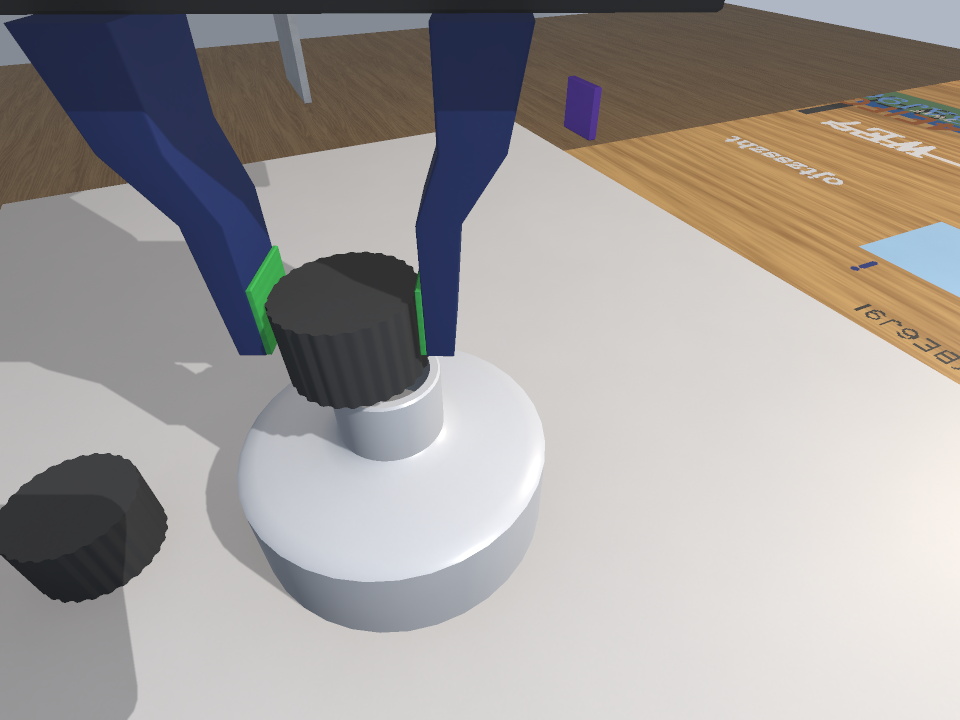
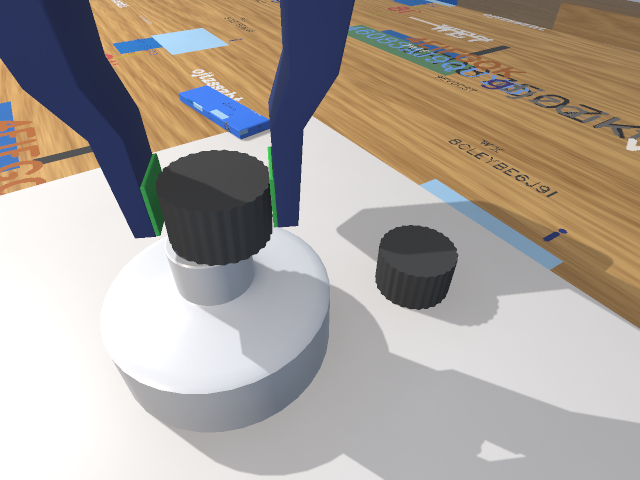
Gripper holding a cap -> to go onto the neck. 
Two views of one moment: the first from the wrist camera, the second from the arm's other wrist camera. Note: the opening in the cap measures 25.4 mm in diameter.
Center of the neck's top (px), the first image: x=383, y=369
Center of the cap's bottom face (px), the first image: x=360, y=360
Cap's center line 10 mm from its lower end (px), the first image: x=351, y=322
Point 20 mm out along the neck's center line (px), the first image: x=371, y=293
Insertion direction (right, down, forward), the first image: [0.00, 0.76, 0.65]
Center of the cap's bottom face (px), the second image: x=221, y=229
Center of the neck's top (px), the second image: x=207, y=238
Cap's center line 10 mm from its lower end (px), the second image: x=218, y=202
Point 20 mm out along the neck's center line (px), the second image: x=194, y=181
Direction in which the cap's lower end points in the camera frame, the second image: [-0.04, 0.75, 0.66]
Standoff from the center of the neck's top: 2.7 mm
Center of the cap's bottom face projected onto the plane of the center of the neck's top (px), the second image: x=223, y=236
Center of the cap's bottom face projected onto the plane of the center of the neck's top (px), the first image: x=362, y=369

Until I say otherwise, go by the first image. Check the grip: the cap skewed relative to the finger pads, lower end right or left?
Right

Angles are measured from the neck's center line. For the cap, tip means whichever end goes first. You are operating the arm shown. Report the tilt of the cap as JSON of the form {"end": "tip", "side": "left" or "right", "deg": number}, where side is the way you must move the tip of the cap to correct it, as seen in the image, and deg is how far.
{"end": "tip", "side": "left", "deg": 2}

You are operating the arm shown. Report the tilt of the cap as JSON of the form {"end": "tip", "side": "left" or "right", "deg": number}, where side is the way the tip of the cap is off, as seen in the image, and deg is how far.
{"end": "tip", "side": "right", "deg": 2}

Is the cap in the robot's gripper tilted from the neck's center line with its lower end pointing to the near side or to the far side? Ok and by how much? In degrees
1° to the near side

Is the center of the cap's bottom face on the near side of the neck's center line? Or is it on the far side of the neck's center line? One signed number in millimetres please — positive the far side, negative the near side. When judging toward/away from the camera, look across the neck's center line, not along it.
+1.3

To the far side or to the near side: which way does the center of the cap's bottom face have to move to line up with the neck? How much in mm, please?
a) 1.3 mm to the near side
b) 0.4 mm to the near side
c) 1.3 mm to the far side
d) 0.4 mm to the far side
a

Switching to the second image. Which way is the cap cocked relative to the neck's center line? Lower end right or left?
Left

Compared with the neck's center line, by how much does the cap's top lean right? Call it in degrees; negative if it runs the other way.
+2
